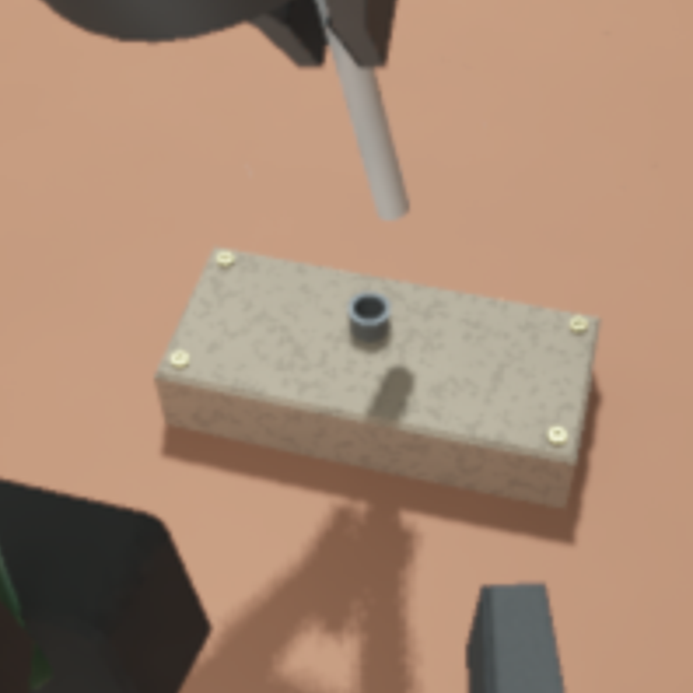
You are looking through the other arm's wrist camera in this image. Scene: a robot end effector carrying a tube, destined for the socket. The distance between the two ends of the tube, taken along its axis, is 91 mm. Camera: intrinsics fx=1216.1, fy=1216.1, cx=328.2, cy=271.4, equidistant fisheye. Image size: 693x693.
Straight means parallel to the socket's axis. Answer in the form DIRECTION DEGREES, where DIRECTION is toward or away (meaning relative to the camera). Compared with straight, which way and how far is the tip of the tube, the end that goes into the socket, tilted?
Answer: toward 4
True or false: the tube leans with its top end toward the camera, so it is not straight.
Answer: False
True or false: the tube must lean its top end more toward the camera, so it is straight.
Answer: True
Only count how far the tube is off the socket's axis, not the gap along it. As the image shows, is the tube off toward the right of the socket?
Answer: Yes
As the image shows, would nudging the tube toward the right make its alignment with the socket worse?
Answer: Yes
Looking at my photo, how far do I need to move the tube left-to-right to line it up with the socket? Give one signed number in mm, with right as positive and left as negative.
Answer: -6 mm
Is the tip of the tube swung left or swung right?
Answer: It's swung right.
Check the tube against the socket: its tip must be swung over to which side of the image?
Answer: Left
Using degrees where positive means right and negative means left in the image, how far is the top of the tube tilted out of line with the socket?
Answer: -11°
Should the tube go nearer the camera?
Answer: Yes
